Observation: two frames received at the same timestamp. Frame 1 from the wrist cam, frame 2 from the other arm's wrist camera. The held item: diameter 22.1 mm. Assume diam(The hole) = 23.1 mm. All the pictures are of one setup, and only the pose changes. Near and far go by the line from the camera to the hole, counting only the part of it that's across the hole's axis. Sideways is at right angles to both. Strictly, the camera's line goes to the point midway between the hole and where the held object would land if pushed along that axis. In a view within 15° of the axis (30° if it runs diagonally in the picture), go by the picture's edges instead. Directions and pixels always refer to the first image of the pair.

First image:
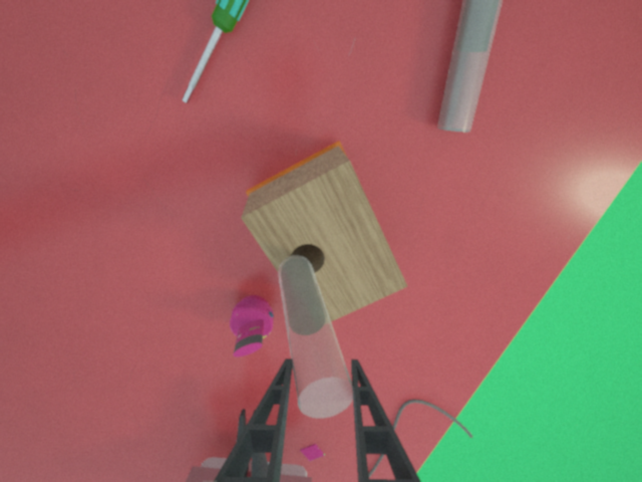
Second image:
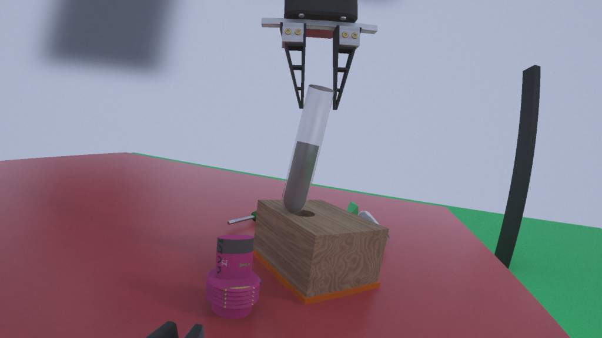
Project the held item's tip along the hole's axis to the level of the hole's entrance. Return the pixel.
(293, 264)
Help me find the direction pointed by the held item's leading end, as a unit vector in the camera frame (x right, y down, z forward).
[-0.20, -0.45, 0.87]

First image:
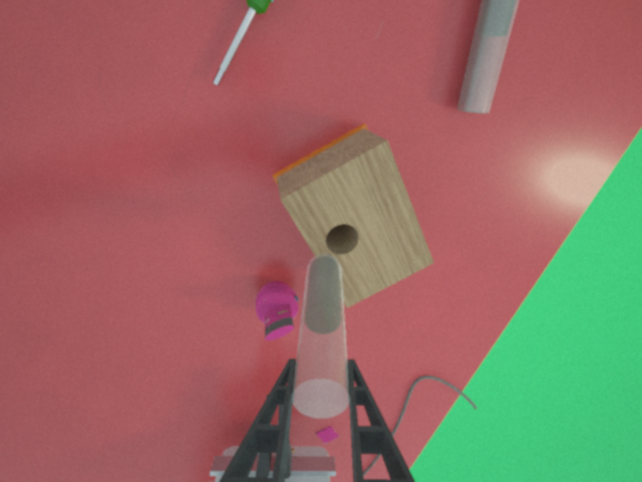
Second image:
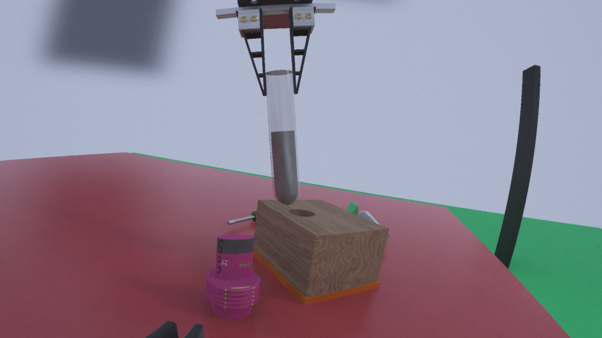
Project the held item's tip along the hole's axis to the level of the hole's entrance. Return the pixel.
(322, 256)
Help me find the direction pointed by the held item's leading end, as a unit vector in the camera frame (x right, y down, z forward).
[0.01, -0.46, 0.89]

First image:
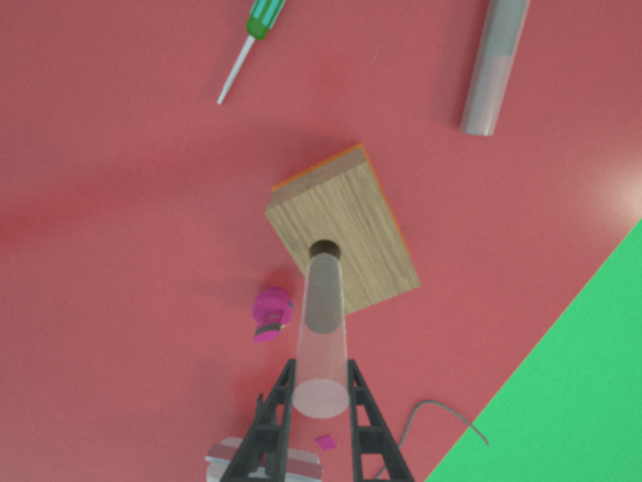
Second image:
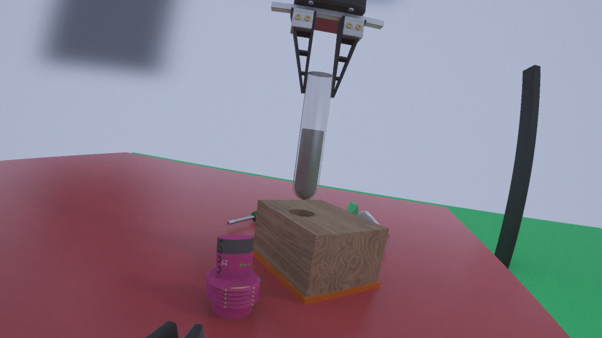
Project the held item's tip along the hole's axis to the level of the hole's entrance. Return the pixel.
(324, 254)
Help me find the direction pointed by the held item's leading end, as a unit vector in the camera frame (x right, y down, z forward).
[0.01, -0.46, 0.89]

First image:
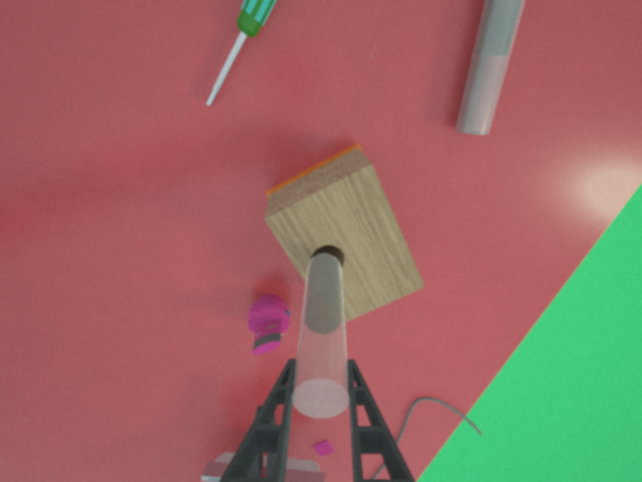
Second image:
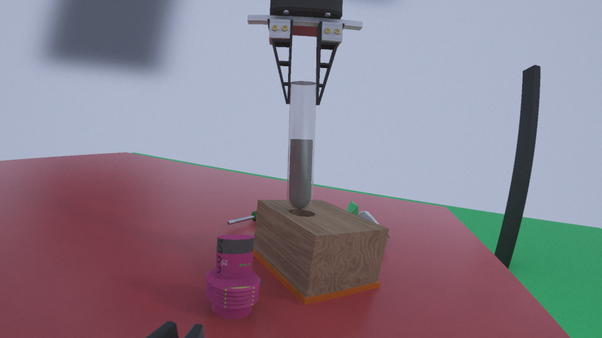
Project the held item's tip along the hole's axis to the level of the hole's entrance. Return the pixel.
(324, 260)
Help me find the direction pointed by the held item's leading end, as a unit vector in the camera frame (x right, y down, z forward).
[0.01, -0.46, 0.89]
